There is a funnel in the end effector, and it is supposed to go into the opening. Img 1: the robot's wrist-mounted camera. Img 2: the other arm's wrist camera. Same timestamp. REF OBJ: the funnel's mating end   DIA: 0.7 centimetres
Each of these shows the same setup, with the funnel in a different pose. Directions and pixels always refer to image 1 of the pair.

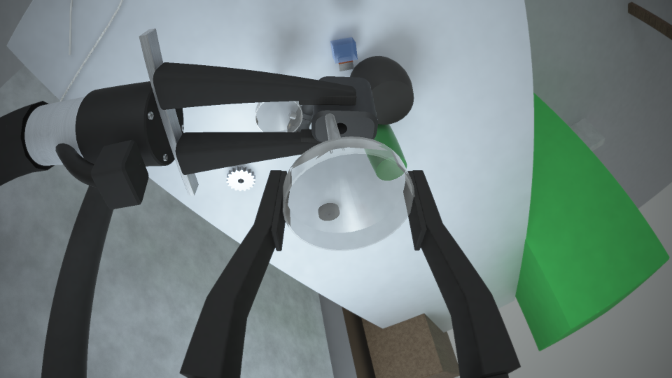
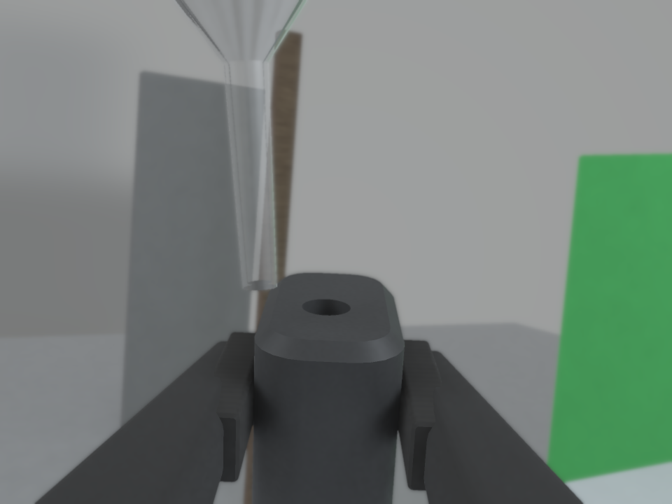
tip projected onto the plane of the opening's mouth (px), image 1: (329, 113)
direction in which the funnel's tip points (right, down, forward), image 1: [-0.12, -0.64, 0.76]

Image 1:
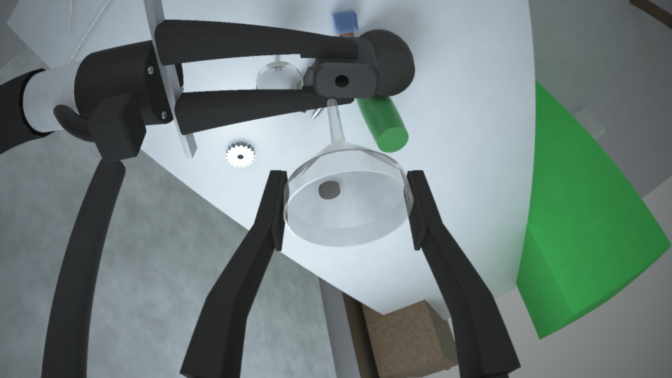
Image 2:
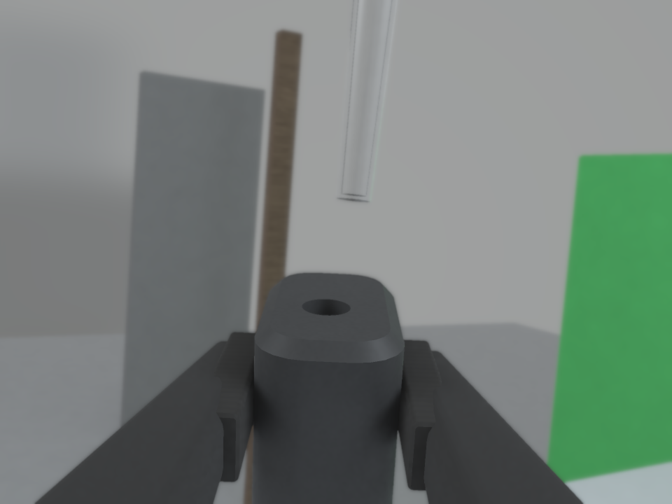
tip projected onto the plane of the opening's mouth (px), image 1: (332, 86)
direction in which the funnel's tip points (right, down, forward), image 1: [-0.10, -0.76, 0.64]

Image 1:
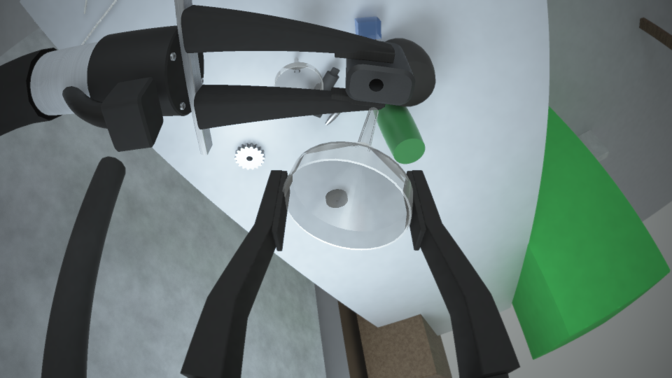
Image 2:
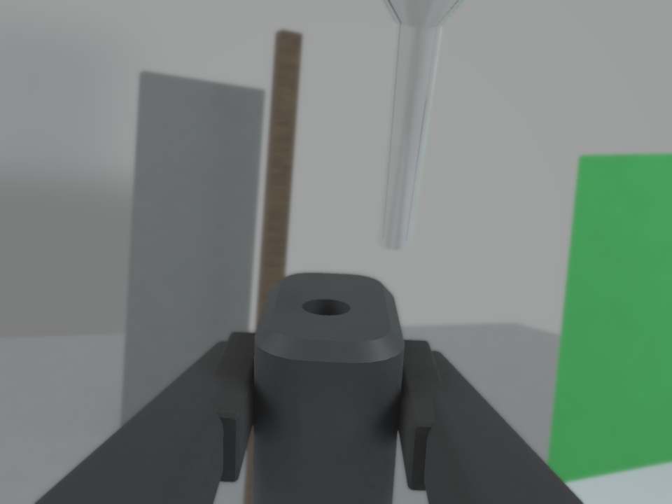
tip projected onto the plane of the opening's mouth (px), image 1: (372, 101)
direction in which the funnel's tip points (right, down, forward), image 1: [0.23, -0.69, 0.69]

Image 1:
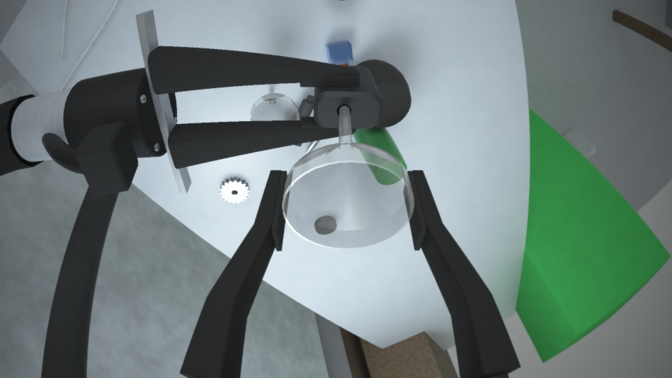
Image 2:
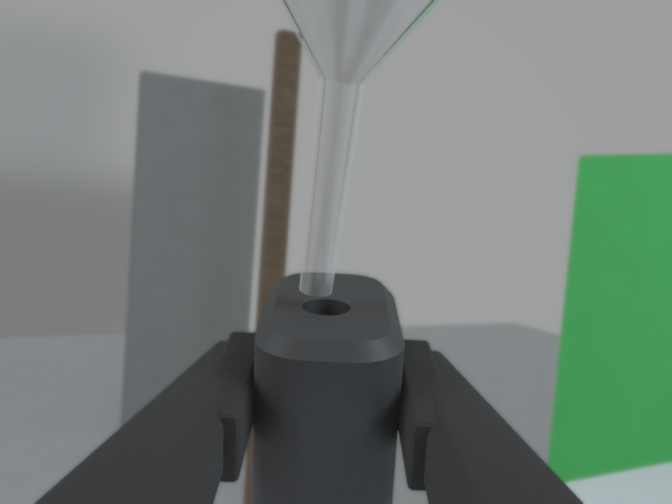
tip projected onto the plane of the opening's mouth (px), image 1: (344, 107)
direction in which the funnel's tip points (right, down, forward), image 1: [0.00, -0.70, 0.71]

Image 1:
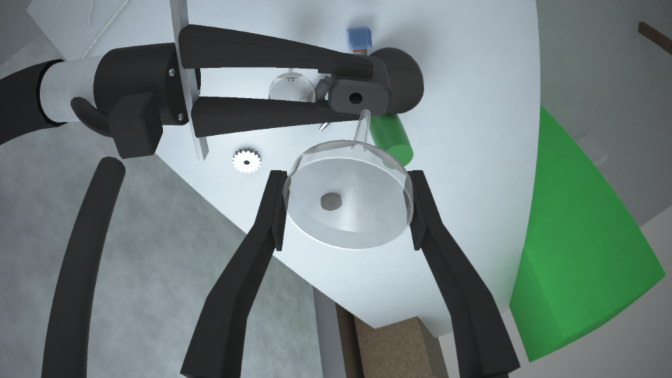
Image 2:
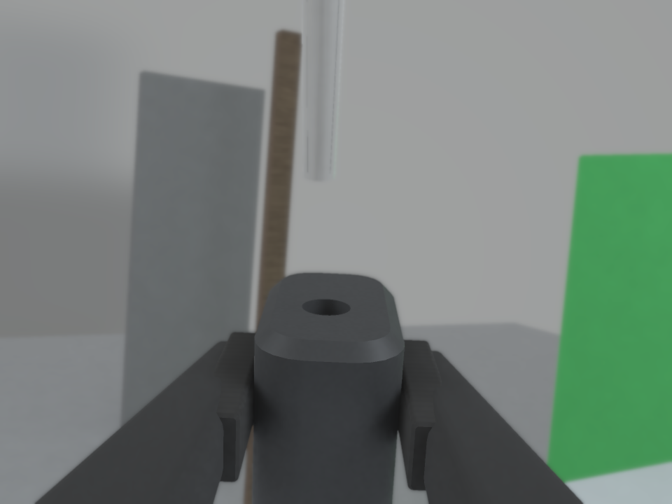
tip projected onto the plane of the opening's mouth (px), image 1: (364, 96)
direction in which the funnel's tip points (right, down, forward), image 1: [0.17, -0.67, 0.72]
